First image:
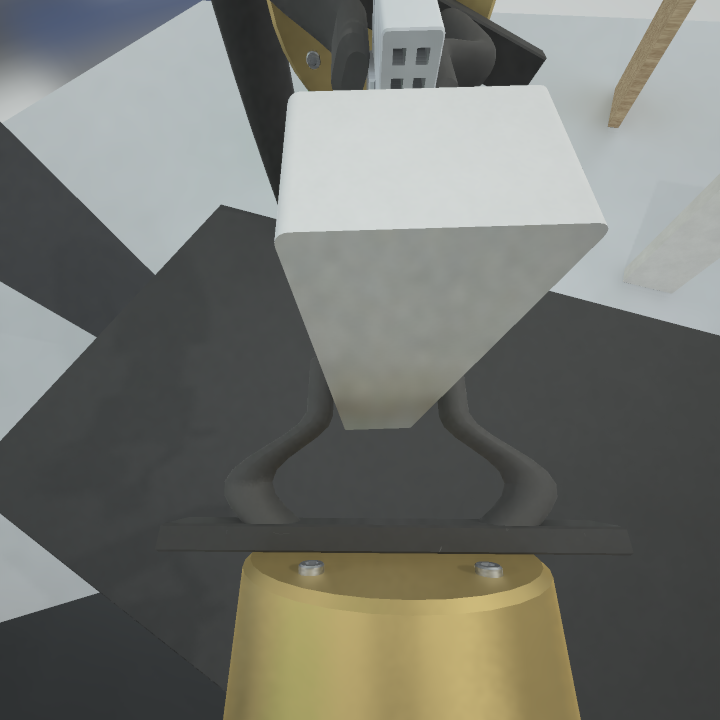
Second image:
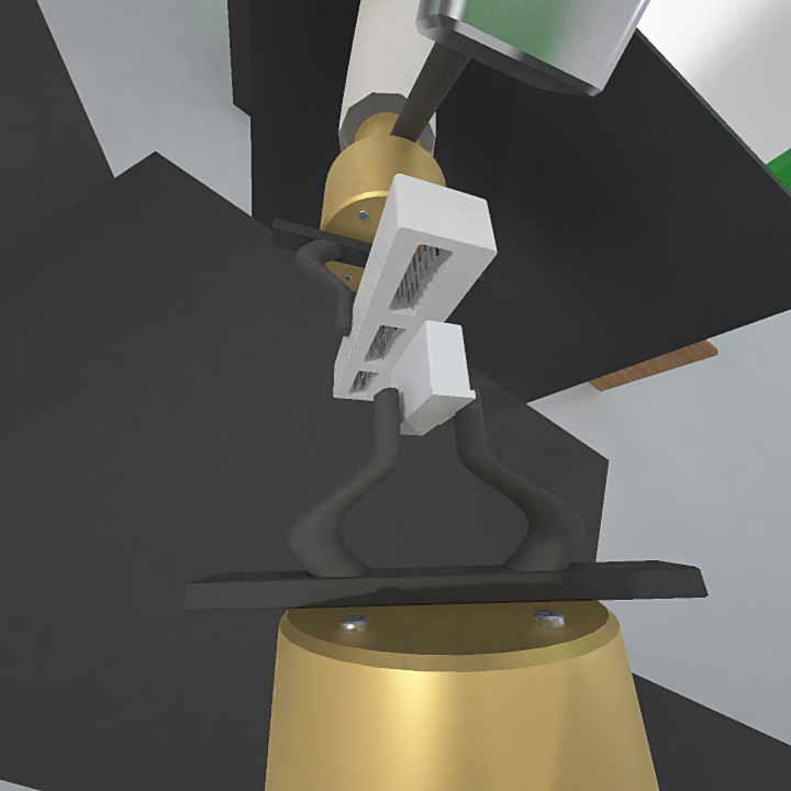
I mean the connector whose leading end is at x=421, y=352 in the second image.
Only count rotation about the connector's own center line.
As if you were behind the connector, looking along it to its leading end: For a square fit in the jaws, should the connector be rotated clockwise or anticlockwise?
anticlockwise

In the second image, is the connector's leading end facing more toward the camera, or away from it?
away
